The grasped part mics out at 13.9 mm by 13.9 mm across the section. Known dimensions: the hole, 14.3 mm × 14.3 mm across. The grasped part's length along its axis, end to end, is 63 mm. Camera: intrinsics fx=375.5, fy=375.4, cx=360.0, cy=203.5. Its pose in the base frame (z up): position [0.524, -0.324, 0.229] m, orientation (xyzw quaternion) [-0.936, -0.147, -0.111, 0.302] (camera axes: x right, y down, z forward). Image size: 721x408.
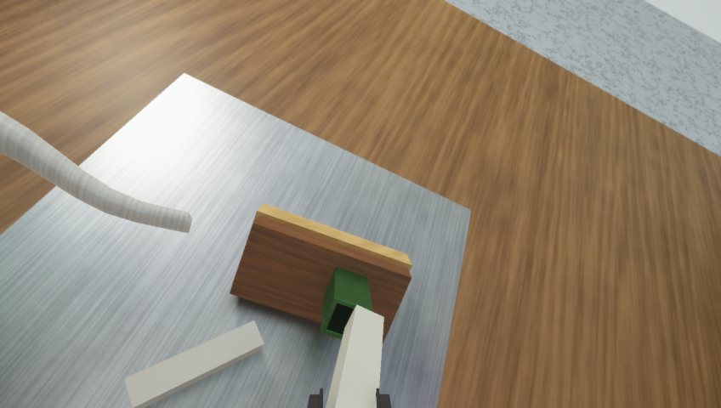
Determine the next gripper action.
Tilt the grasped part's rear end 8° right, pivoting on its leading end. Twist it 3° counterclockwise, as seen from its rear end. Move the grasped part 8.3 mm left. Then slide it straight in.
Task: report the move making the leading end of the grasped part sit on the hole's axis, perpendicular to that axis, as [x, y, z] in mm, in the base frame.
[-7.7, -2.1, -2.3]
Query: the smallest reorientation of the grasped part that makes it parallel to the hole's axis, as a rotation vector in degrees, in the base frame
[-5, 5, 5]
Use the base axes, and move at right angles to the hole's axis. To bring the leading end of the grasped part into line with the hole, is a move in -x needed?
yes
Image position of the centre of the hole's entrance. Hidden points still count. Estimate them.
(346, 321)
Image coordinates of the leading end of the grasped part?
(364, 322)
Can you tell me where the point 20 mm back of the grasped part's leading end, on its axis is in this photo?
(359, 349)
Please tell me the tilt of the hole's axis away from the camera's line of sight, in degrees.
30
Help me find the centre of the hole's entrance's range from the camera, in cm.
18.5 cm
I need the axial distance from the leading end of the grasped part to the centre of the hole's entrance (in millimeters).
1.6
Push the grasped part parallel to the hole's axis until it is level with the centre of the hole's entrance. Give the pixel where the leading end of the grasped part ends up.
(363, 320)
